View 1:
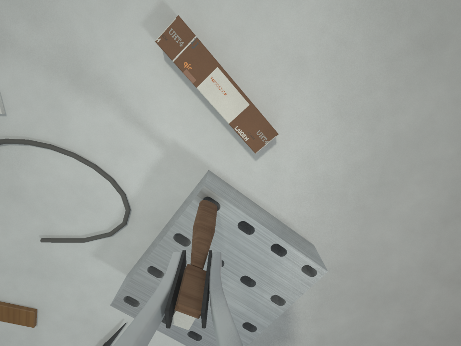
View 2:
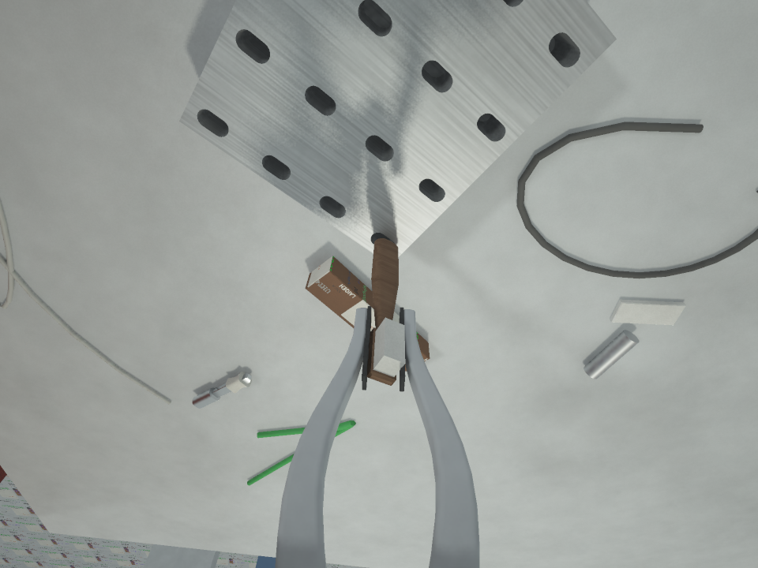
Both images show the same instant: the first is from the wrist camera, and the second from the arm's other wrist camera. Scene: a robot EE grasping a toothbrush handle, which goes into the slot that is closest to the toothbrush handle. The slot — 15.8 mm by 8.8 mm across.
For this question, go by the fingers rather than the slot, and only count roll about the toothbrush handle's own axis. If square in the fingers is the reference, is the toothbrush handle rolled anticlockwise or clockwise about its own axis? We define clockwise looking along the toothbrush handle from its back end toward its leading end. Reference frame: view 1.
Clockwise

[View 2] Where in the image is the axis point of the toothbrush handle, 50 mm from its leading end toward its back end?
(384, 297)

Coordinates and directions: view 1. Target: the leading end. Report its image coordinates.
(208, 204)

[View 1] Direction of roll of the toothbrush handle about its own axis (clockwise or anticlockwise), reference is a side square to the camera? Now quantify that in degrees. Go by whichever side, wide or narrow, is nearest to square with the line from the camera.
Clockwise, 14.8 deg

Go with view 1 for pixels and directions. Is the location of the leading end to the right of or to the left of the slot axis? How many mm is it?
Left, 2.1 mm

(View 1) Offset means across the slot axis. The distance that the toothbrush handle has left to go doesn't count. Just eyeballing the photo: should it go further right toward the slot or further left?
It should go further right.

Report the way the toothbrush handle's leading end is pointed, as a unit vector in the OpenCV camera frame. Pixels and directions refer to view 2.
[0.03, -0.60, 0.80]

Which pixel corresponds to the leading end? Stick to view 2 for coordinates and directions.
(386, 243)

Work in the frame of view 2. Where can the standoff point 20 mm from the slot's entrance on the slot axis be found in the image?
(381, 261)

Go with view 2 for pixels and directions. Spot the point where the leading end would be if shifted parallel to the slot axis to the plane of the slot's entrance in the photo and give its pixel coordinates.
(386, 242)

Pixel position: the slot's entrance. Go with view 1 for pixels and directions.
(211, 204)

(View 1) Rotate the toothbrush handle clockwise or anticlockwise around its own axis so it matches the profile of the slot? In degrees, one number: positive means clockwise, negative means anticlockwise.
11.5

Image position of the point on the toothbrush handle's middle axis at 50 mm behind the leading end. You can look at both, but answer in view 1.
(201, 240)

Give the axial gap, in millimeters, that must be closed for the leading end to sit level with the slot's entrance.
0.2 mm

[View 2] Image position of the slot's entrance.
(382, 242)

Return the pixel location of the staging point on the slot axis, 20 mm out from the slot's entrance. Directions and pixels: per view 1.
(209, 216)

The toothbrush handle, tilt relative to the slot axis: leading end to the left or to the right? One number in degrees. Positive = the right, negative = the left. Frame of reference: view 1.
0.0

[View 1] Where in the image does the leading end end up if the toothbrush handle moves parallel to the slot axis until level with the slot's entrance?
(208, 203)
